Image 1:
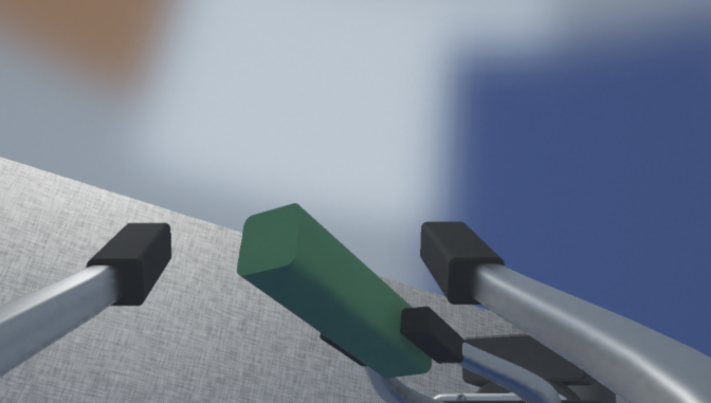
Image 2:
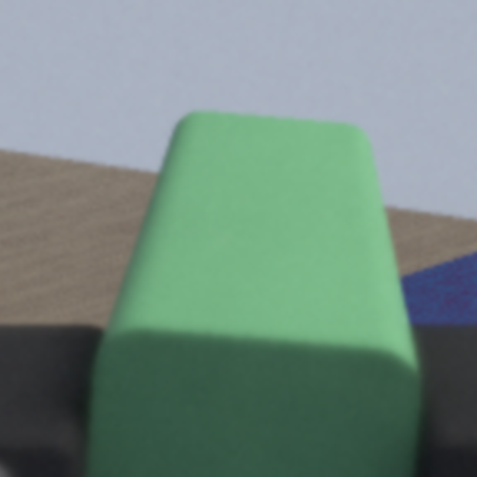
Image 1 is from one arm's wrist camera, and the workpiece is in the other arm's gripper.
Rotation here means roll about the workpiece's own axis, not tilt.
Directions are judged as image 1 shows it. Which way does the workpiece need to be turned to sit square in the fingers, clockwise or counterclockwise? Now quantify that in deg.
clockwise, 5°
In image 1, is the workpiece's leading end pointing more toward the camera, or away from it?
toward
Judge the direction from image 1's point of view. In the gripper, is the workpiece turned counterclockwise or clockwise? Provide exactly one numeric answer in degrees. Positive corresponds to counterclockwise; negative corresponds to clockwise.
5
